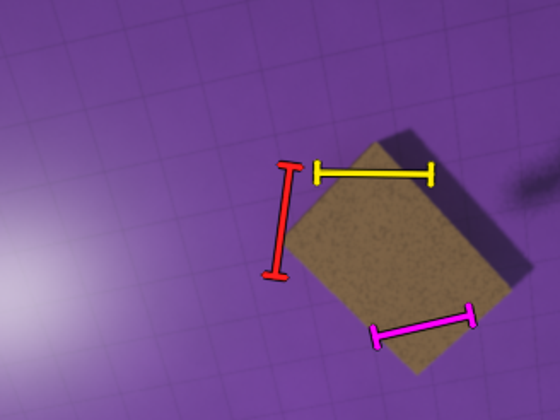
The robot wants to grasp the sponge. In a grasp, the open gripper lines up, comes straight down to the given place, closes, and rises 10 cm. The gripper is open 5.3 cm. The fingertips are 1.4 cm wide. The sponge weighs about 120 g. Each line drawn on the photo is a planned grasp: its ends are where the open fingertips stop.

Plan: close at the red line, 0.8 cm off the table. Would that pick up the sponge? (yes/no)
no
